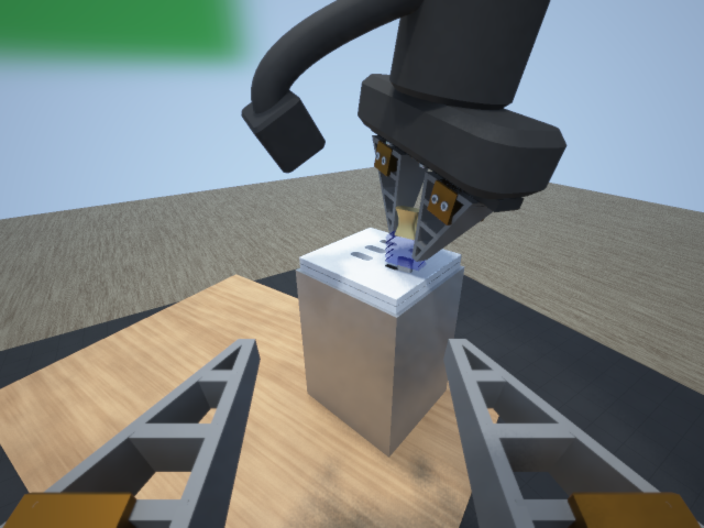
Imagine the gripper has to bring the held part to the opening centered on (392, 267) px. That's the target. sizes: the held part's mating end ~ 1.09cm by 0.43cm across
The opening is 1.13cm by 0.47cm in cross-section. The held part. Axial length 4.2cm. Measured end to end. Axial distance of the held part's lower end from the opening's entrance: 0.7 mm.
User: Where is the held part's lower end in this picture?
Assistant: (404, 270)

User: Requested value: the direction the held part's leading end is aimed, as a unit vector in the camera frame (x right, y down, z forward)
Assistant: [0.01, 0.90, 0.45]

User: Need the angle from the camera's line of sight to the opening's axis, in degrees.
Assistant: 63

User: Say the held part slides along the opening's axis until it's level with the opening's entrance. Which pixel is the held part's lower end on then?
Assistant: (404, 271)

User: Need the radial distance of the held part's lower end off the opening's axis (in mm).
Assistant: 9.9
